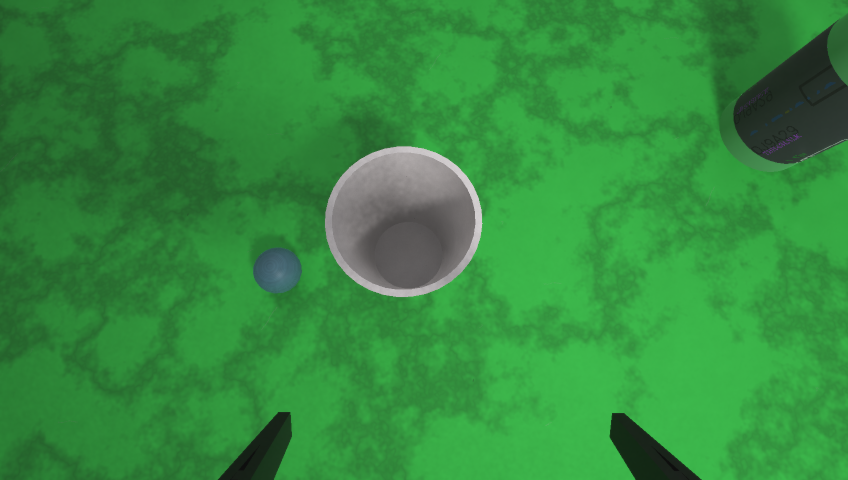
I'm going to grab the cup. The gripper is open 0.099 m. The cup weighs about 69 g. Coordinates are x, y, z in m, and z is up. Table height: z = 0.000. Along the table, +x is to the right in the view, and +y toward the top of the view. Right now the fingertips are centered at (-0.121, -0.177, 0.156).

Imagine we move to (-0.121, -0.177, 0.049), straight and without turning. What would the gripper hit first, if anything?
Nothing

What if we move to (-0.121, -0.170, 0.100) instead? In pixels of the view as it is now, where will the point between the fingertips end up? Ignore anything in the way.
(441, 382)

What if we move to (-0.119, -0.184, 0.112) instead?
(447, 422)

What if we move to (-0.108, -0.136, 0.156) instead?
(487, 292)

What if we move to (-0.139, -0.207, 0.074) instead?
(401, 457)

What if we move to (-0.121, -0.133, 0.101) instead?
(441, 298)

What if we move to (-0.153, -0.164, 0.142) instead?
(355, 376)

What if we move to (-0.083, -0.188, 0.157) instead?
(578, 464)

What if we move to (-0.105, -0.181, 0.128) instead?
(487, 419)
